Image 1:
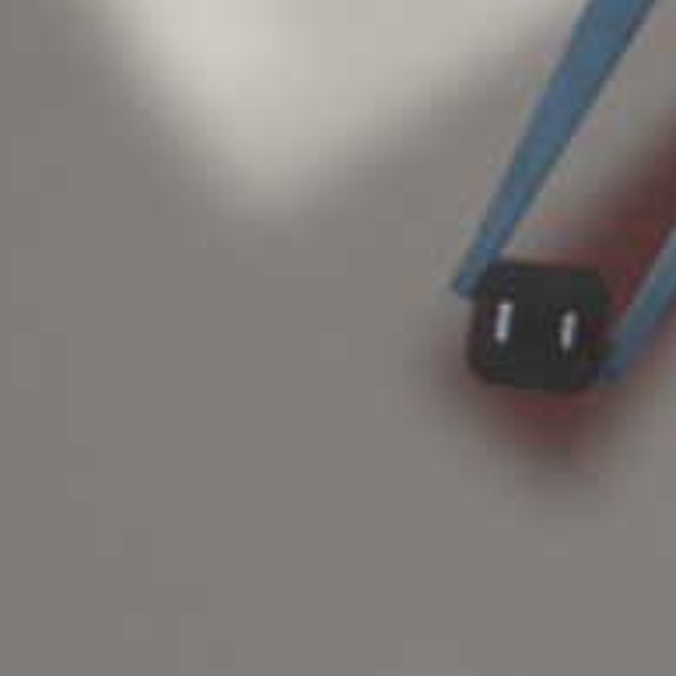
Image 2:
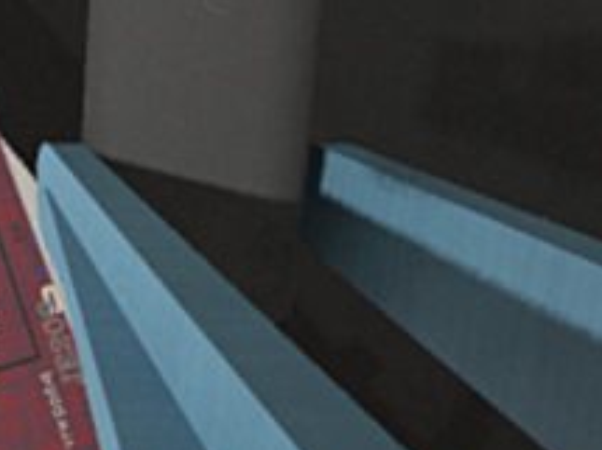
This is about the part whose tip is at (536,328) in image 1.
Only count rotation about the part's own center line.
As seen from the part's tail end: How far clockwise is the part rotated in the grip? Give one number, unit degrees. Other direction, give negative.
24
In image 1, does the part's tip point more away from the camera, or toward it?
Toward
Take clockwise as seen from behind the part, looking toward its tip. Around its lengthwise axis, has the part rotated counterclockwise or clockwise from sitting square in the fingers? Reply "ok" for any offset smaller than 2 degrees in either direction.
Clockwise
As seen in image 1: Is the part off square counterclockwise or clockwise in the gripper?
Counterclockwise
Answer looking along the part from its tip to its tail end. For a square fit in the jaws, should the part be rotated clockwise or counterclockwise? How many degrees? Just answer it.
Clockwise, 24 degrees
